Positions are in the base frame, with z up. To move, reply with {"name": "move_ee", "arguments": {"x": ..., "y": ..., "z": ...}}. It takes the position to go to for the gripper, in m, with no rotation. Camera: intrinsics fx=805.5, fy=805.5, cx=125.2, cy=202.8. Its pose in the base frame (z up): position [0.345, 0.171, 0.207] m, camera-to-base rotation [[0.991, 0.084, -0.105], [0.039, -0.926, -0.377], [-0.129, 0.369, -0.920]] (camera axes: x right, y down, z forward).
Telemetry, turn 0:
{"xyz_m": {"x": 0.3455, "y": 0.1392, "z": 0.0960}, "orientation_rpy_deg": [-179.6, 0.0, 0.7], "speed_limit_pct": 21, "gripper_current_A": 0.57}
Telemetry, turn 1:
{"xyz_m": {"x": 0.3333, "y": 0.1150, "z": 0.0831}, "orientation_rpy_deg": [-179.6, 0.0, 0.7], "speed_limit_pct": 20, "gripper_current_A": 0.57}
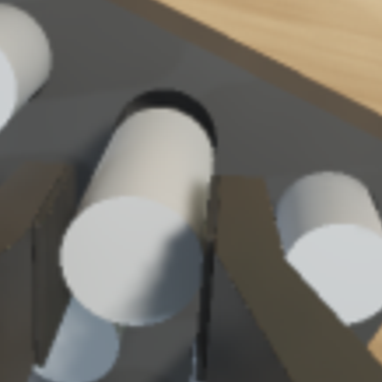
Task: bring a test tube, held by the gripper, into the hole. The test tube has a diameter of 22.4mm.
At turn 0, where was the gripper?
{"x": 0.3455, "y": 0.1392, "z": 0.0960}

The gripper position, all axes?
{"x": 0.3333, "y": 0.1150, "z": 0.0831}
